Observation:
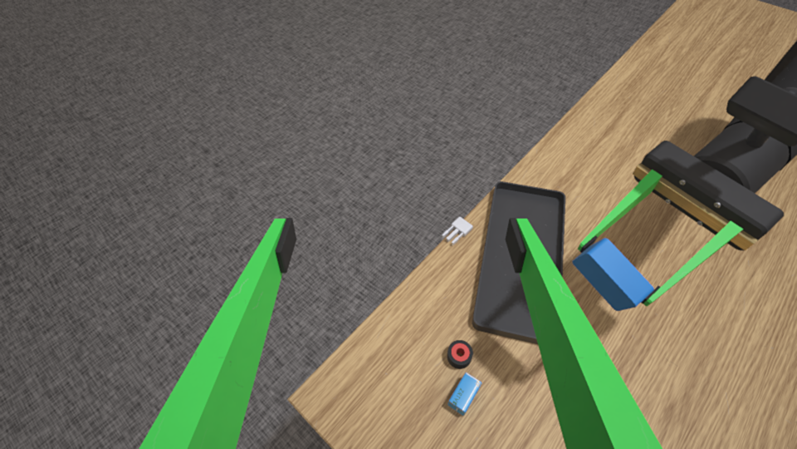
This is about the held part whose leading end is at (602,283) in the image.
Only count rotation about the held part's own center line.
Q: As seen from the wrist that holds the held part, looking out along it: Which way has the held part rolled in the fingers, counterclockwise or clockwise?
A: counterclockwise
